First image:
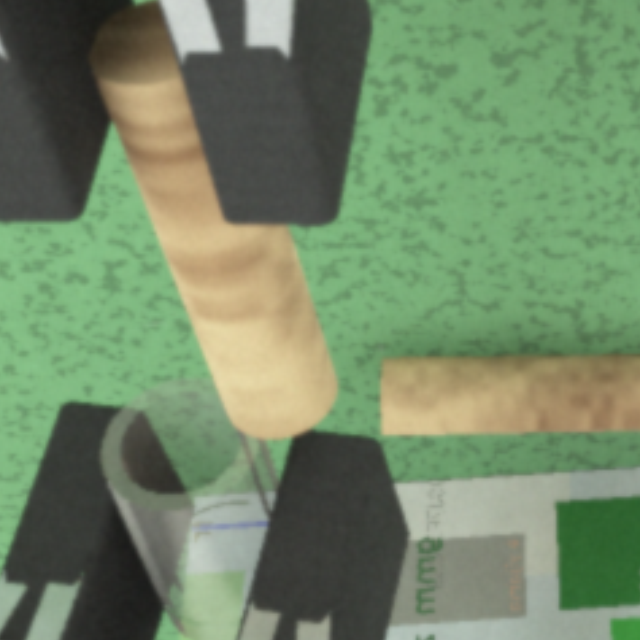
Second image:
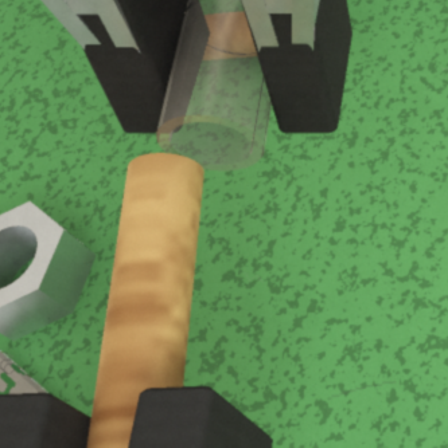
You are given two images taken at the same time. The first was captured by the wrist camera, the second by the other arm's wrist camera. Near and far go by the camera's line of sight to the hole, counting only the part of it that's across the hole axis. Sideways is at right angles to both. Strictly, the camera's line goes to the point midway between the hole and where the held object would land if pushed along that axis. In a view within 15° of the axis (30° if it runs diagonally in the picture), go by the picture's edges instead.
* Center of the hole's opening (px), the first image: (181, 442)
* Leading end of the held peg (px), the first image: (282, 394)
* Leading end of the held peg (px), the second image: (166, 170)
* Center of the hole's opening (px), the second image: (211, 144)
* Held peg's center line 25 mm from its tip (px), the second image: (143, 362)
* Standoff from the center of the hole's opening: 0.5 mm
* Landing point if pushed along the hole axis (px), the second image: (167, 167)
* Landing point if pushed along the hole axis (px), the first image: (283, 398)

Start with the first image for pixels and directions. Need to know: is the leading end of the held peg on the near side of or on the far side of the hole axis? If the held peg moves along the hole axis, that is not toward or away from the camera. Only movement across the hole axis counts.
Far side

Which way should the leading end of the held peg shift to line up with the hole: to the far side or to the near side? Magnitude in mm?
Near side, 0.9 mm

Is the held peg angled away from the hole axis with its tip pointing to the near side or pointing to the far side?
Near side

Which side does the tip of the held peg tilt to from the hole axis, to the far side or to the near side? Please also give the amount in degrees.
Near side, 5°

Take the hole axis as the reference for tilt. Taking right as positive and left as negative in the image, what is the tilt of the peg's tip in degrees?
2°

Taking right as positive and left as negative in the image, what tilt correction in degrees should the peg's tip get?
-2°

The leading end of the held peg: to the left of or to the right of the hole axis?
Right

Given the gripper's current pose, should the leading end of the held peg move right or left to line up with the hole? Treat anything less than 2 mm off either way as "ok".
Left

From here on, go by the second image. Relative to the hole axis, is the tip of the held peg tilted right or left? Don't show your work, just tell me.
Left
